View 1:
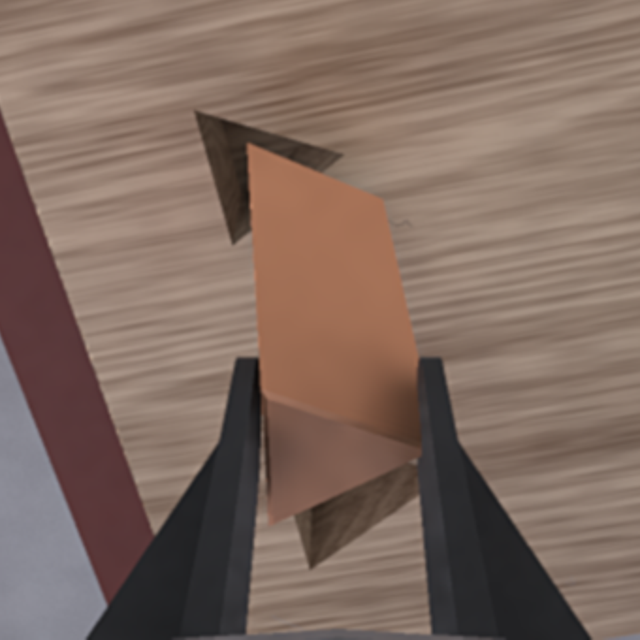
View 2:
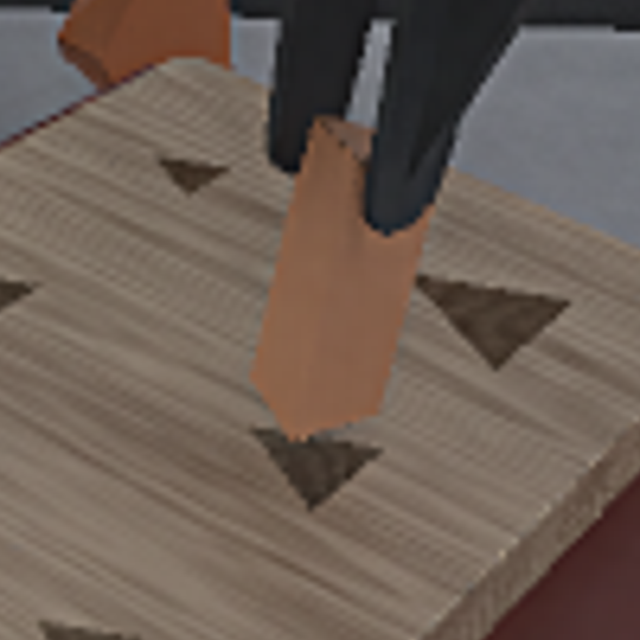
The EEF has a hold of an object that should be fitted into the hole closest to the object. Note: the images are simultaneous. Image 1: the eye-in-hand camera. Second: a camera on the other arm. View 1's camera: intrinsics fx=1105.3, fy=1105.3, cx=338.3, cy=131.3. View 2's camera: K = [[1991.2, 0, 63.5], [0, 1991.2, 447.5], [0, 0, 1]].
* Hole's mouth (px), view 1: (256, 171)
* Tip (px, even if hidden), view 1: (294, 202)
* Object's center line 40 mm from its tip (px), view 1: (321, 442)
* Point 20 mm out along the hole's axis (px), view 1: (245, 246)
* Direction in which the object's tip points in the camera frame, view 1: [-0.10, -0.54, 0.83]
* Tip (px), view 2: (305, 413)
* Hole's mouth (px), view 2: (314, 461)
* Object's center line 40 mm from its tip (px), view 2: (369, 154)
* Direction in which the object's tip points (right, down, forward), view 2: [-0.16, 0.88, 0.45]
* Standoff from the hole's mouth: 4.6 mm
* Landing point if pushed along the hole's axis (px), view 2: (300, 438)
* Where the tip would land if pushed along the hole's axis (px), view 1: (296, 186)
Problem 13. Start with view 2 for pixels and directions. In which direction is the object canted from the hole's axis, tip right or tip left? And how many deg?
Left, 1°
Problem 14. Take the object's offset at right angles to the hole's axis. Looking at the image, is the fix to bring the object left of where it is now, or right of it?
The fix is to bring it right.
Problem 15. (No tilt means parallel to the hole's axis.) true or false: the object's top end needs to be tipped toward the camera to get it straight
true
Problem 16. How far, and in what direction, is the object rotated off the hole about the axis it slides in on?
12 degrees clockwise
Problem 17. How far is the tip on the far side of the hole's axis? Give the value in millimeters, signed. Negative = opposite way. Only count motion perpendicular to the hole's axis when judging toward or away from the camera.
4.8
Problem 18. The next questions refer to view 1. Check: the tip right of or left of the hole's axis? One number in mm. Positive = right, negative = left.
5.4
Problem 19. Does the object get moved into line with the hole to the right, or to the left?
left
